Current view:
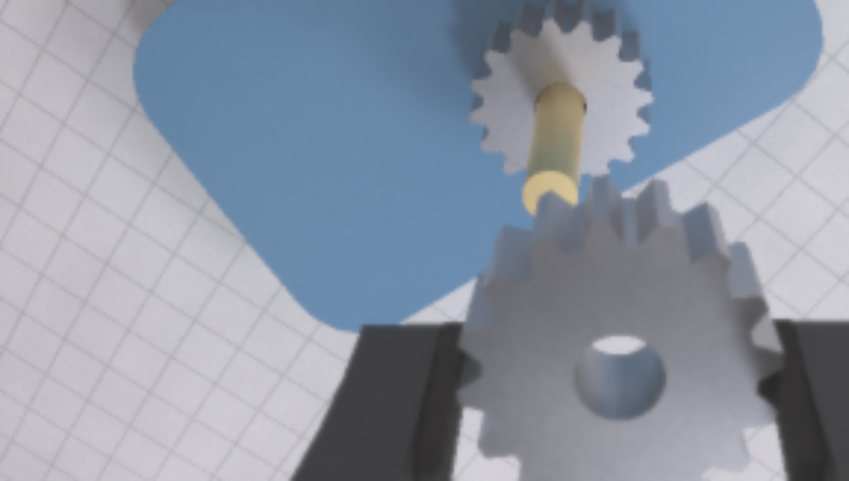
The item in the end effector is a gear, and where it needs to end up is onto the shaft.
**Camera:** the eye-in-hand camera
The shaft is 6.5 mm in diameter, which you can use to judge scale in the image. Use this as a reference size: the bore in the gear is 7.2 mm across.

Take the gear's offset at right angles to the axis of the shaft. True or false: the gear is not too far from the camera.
True
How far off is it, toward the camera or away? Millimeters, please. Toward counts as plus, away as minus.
+8.3 mm
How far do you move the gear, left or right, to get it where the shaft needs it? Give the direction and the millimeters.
7.5 mm left
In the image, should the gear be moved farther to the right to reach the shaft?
No
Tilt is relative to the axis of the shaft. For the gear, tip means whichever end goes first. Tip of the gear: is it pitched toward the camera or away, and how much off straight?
Away, 9°
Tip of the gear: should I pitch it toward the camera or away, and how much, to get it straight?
Toward, 9°
